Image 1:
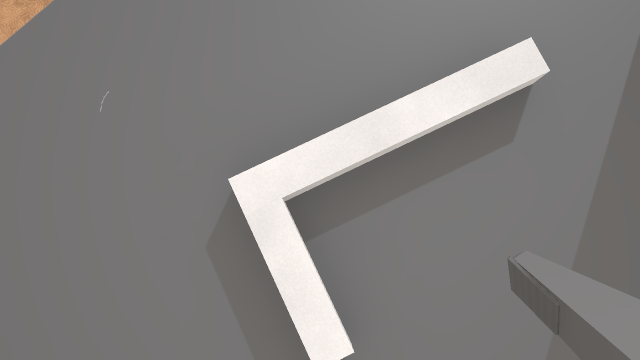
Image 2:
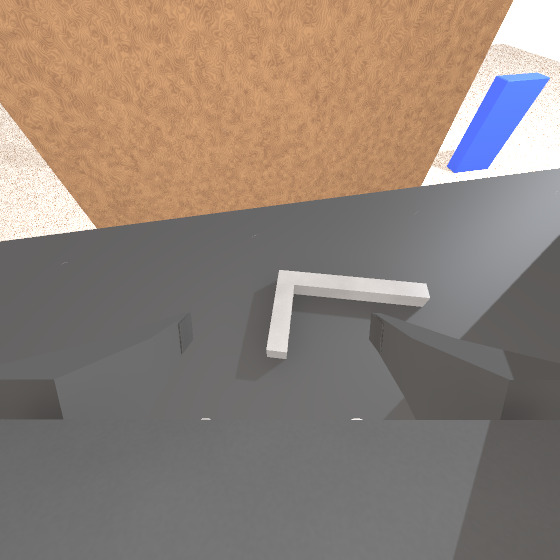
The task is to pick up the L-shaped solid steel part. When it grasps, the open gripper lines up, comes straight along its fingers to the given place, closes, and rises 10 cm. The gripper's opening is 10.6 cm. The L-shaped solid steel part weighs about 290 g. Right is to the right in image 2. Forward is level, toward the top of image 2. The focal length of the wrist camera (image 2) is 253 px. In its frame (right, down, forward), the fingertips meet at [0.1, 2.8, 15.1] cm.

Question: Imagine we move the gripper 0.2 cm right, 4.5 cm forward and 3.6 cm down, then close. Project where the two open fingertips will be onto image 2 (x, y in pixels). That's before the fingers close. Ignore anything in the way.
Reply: [218, 295] and [347, 295]

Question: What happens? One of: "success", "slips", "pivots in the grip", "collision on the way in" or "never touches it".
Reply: success
